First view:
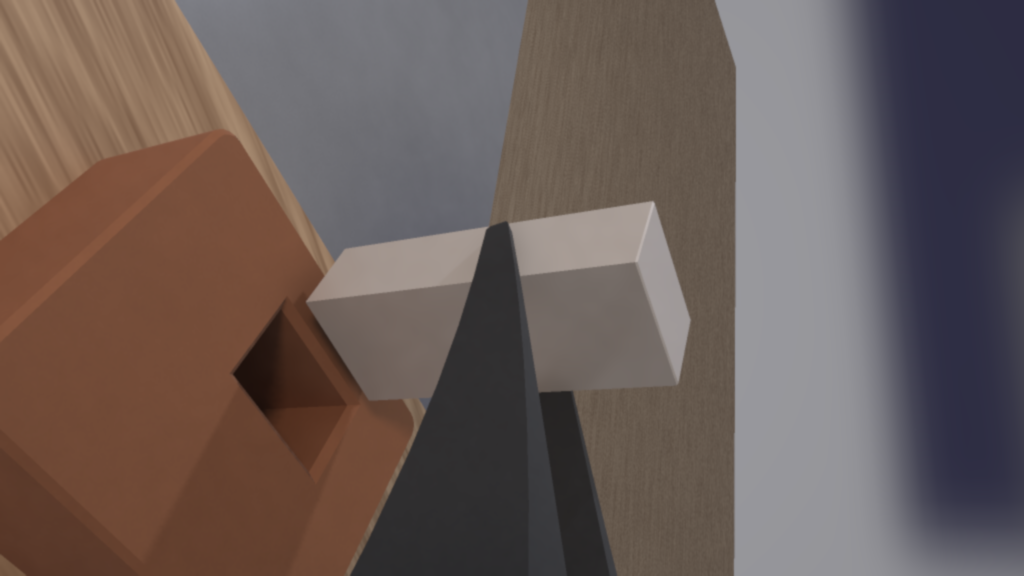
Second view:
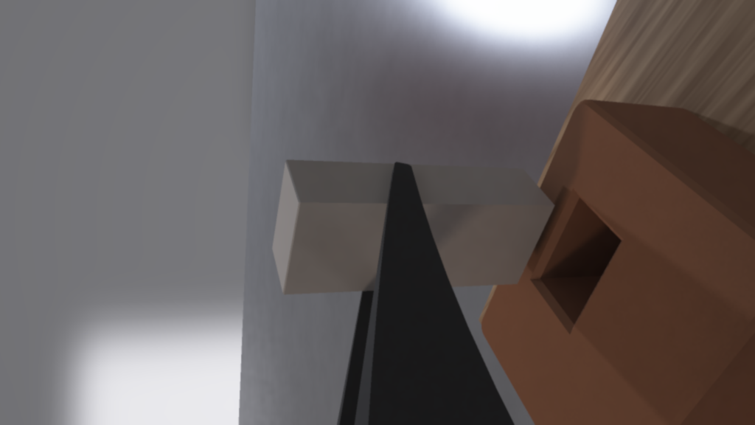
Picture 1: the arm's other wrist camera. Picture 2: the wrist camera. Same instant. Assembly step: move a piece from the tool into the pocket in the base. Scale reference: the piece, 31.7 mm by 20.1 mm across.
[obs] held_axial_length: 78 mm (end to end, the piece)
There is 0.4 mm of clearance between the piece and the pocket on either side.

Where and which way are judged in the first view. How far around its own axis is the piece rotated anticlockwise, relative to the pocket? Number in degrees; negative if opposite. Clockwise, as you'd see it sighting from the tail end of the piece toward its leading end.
-1
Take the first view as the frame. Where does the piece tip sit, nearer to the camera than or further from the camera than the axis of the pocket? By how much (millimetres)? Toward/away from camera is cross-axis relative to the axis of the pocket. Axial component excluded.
13.7 mm further
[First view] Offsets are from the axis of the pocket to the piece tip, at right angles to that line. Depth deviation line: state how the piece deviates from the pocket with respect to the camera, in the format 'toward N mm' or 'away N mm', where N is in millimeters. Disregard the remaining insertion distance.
away 13.7 mm
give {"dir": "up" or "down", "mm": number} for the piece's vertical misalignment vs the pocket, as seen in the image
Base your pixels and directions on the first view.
{"dir": "up", "mm": 14.4}
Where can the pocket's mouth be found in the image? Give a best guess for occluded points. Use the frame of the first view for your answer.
(301, 390)
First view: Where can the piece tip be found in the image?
(355, 325)
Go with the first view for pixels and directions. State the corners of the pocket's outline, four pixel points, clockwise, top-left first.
(287, 308), (353, 405), (315, 472), (239, 373)
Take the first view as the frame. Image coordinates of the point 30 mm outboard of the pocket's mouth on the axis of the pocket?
(410, 384)
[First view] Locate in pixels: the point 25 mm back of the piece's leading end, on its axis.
(443, 316)
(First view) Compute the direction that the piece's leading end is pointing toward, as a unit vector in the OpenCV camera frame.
[-0.89, 0.10, 0.44]
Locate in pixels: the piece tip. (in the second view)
(520, 226)
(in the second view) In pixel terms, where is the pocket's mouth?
(571, 261)
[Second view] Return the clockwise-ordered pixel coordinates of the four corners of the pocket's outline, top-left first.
(574, 197), (615, 240), (568, 325), (534, 278)
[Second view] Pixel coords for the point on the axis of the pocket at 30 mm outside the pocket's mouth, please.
(485, 264)
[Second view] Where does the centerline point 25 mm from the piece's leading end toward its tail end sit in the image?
(452, 227)
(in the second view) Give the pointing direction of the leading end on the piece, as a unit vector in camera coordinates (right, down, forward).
[0.93, 0.00, 0.36]
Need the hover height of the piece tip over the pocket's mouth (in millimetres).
6.3
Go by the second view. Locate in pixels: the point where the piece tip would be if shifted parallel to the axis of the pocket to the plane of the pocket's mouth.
(537, 226)
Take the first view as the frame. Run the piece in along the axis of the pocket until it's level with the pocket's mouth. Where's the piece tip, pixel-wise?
(335, 327)
